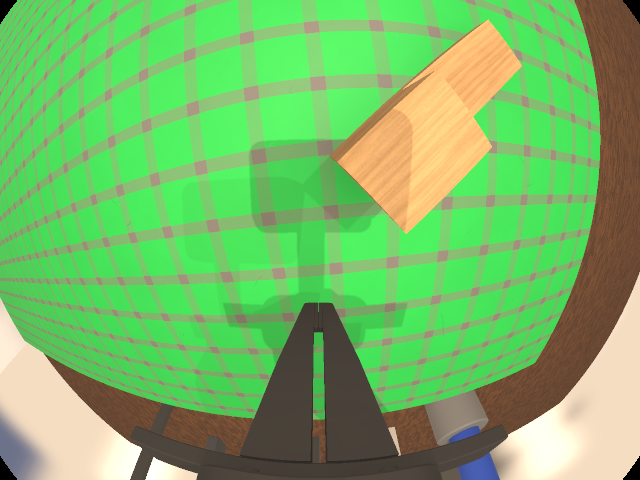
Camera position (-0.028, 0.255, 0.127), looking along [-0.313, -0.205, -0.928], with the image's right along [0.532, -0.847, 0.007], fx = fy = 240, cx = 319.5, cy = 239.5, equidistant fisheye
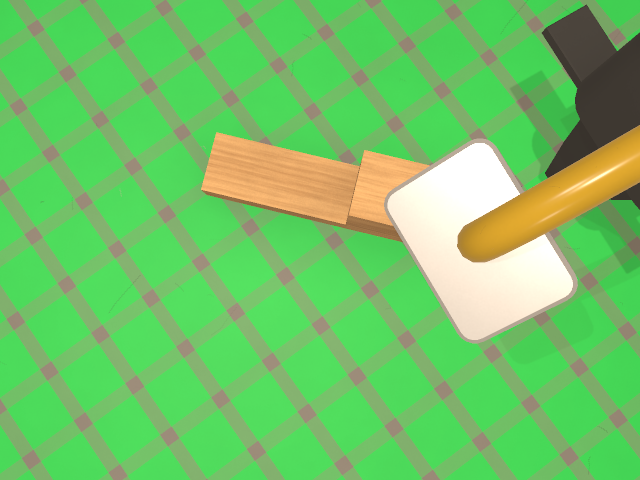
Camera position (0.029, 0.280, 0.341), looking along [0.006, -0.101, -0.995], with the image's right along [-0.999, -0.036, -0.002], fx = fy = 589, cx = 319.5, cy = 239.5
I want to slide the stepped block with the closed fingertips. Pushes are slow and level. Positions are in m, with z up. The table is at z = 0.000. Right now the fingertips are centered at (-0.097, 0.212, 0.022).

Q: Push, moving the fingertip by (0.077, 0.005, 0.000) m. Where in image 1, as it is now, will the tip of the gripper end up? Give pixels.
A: (398, 179)

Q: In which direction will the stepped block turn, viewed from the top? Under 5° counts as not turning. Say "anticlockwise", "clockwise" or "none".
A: none

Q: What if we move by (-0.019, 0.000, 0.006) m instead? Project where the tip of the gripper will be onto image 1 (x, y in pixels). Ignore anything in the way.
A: (300, 333)

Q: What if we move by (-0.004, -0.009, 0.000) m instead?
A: (328, 316)

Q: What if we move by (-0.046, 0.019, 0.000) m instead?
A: (253, 339)
